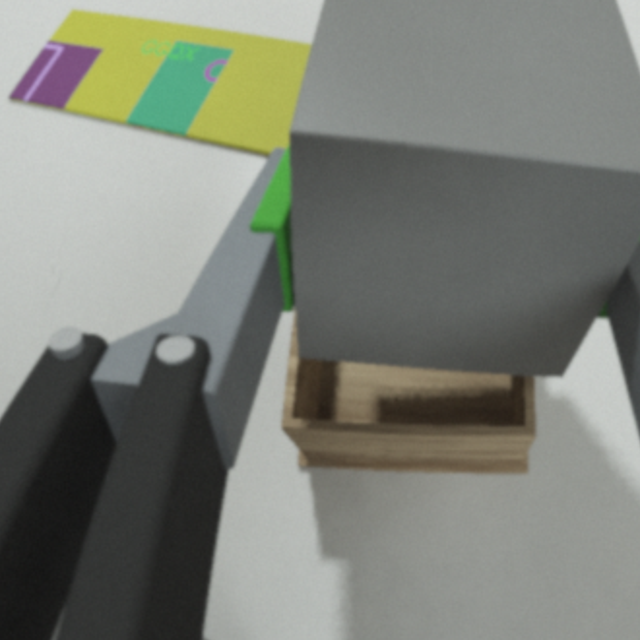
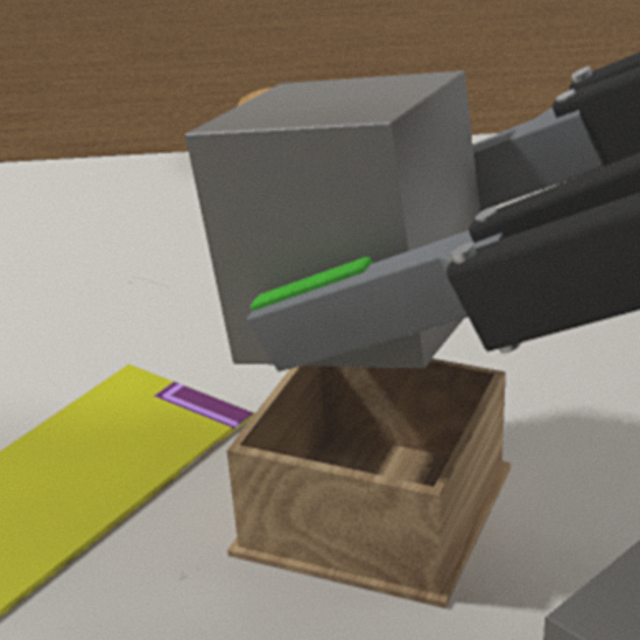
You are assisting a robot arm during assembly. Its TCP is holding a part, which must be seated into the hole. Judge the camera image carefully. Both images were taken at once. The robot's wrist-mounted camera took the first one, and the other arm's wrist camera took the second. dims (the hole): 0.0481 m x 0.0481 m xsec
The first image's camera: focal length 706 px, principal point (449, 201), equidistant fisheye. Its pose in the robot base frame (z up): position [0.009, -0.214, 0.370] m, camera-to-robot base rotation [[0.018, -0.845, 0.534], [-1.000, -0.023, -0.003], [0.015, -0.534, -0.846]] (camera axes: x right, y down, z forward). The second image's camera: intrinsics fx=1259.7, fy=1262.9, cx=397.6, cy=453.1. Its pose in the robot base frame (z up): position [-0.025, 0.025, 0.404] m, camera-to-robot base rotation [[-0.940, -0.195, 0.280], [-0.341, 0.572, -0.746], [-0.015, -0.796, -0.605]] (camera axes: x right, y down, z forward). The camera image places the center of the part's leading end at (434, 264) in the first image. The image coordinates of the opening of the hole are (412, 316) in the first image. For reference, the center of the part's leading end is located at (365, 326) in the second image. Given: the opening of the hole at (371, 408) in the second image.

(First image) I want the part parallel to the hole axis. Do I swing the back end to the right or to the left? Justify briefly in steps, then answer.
Bottom at (434, 264)
50 mm back along its center line: (480, 53)
If it were straight, that would be at (433, 93)
The difference has a component of 50.8 px to the right
At about 7.19 px/mm, that's 50.8 / 7.19 = 7.1 mm
Its back end leans asin(7.1 / 50) = 8° that way, so its bottom points to the left
Final answer: left

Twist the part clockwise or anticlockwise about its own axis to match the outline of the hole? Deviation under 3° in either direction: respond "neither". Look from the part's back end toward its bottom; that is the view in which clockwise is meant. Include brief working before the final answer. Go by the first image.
Across its bottom, its midline runs from (314, 252) to (551, 274)
Matched to the hole, that would run from (314, 252) to (551, 274)
So it's rolled about 0°
Final answer: neither

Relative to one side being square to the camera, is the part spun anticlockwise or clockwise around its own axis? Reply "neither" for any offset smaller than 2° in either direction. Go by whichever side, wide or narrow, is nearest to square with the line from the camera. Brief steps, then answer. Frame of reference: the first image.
Across its bottom, its midline runs from (314, 252) to (551, 274)
Square to the camera, that would run from (317, 238) to (551, 288)
So it's rolled about 9° anticlockwise
Final answer: anticlockwise

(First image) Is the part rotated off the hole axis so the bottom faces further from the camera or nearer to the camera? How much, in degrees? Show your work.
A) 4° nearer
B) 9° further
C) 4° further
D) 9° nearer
Bottom at (434, 264)
50 mm back along its center line: (480, 53)
If it were straight, that would be at (433, 93)
The difference has a component of 43.5 px further from the camera
At about 5.28 px/mm, that's 43.5 / 5.28 = 8.2 mm
Its back end leans asin(8.2 / 50) = 9° that way, so its bottom points nearer to the camera
Final answer: D

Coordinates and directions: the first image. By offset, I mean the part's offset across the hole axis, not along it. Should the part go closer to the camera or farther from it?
Closer

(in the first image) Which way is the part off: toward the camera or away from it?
Away from the camera, 2.6 mm.

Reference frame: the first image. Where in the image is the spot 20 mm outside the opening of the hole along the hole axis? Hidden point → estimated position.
(408, 276)

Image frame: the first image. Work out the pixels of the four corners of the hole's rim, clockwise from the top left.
(314, 218), (519, 223), (525, 426), (291, 418)

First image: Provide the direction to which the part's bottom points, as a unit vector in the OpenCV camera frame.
[-0.15, 0.67, 0.73]

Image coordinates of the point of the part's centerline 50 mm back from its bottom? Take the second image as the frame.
(331, 113)

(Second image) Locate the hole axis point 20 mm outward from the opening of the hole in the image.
(369, 337)

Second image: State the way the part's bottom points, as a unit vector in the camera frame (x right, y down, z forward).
[0.14, 0.88, 0.45]

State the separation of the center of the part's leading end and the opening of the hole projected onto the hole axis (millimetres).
19.7 mm

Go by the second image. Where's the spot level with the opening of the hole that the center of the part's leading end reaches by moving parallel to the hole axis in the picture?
(367, 395)

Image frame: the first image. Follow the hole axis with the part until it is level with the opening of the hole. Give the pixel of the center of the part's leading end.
(435, 305)

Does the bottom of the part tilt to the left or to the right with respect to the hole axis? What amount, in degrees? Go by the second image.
right, 7°

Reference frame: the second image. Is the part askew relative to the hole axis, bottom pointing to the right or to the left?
right
